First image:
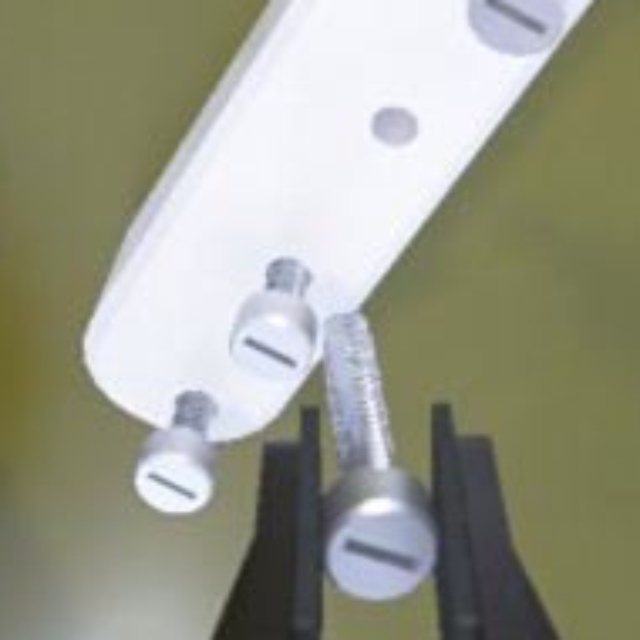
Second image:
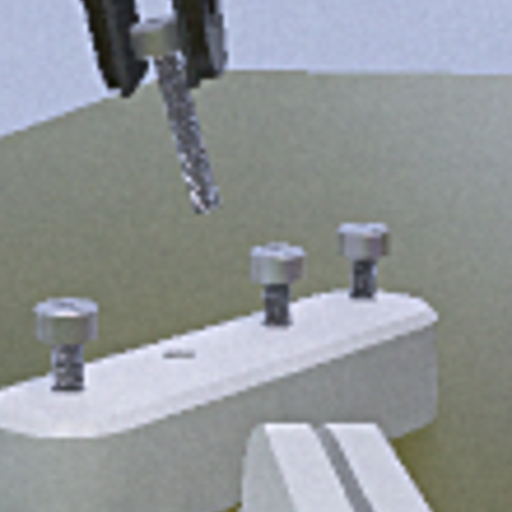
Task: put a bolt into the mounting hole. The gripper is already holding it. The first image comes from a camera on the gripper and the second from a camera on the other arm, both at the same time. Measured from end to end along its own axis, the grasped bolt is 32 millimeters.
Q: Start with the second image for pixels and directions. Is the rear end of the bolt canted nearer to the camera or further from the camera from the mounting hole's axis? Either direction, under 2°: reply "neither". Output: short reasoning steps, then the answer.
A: If it were straight, the bolt would be seen about 79° from end-on
It's seen about 74° from end-on
Its rear end leans 79 - 74 = 5° nearer to the camera, so its tip points further from the camera
Answer: nearer

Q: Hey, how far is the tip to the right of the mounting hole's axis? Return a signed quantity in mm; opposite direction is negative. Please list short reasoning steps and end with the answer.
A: Tip at (207, 208), mounting hole at (179, 354)
Gap along the axis ≈ 22.3 mm
Pushed straight in, it lands at (209, 340)
Its miss has a component of 30.2 px to the right
Scale that way ≈ 6.05 px/mm
Offset = 30.2 / 6.05 = 5.0 mm
Answer: +5.0

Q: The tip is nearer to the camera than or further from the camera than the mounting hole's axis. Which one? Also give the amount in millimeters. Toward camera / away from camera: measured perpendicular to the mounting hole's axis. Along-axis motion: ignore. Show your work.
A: The second image: tip at (207, 208), mounting hole at (179, 354)
The first image: tip at (345, 330), mounting hole at (395, 126)
Let g be the gap along the axis, d the offset away from the second image's camera, and s the offset to the right in the second image
s ≈ 5.0 mm
In the second image it looks 23.9 mm out along the axis: 0.96 g + 0.27 d = 23.9
In the first image it looks 20.7 mm out along the axis: 0.55 g + 0.78 d + 0.28 s = 20.7
Solving: g = 22.4 mm, d = 9.0 mm
Answer: 9.0 mm further

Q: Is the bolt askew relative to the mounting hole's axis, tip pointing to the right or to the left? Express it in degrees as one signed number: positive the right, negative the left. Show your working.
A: Tip at (207, 208)
30 mm back along its center line: (159, 35)
If it were straight, that would be at (203, 26)
The difference has a component of 43.6 px to the left
At about 6.2 px/mm, that's 43.6 / 6.2 = 7.0 mm
Its rear end leans asin(7.0 / 30) = 13° that way, so its tip points to the right
Answer: +13
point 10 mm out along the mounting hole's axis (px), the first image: (386, 179)
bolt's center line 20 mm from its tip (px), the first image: (365, 457)
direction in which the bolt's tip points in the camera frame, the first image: [-0.08, -0.33, 0.94]
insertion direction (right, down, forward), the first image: [0.12, -0.47, 0.87]
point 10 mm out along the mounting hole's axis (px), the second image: (178, 294)
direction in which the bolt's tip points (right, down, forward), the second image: [0.29, 0.92, 0.26]
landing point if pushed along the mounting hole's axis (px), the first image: (368, 198)

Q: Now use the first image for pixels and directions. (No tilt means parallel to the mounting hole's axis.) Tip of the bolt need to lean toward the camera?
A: Yes

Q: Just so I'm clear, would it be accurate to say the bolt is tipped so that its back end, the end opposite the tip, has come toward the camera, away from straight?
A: Yes
